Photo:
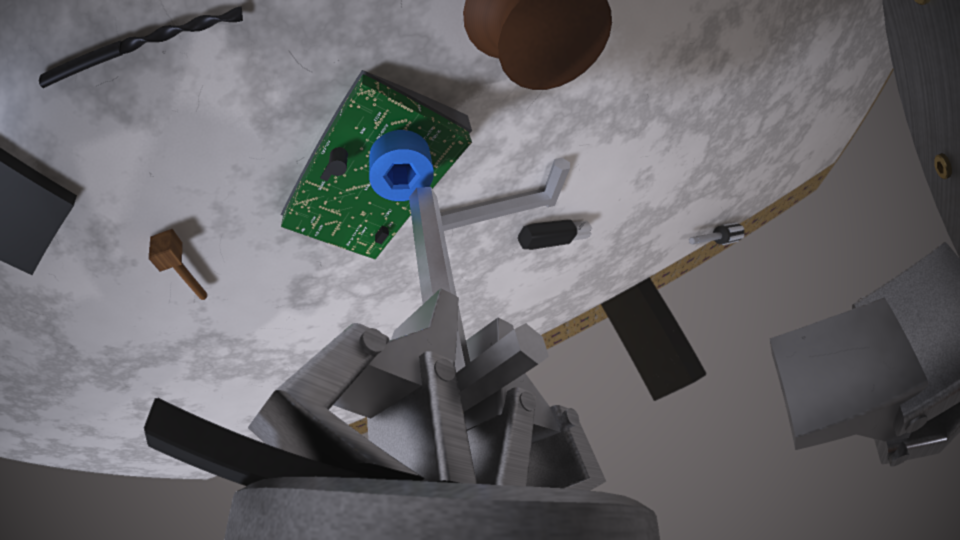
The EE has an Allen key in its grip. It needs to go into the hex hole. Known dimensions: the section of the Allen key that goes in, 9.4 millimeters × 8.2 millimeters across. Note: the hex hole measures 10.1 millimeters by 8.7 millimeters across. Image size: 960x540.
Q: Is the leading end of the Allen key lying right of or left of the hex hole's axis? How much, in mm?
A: Right, 6 mm

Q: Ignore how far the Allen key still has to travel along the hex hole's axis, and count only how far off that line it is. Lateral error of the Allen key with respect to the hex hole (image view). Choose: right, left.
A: Right

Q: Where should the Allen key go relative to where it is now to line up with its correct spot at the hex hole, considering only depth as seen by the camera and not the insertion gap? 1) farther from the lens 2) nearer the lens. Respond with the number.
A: 2
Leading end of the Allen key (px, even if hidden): (422, 195)
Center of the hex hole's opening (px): (401, 176)
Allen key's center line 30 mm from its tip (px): (433, 262)
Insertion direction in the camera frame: [-0.20, -0.76, 0.62]
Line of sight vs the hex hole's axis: 37 degrees
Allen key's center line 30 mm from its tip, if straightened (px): (433, 262)
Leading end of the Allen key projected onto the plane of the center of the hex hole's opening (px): (421, 187)
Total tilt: 0 degrees
